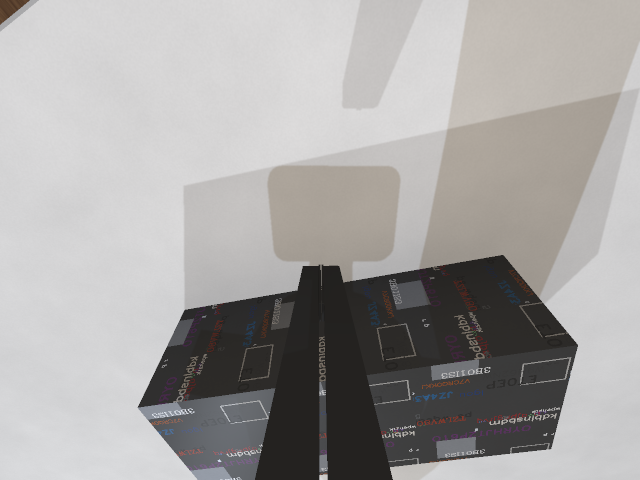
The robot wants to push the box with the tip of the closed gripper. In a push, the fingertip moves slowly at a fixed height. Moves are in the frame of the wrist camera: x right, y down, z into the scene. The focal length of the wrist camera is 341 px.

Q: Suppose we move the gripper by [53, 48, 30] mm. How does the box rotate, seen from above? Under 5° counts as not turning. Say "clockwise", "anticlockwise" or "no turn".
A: clockwise
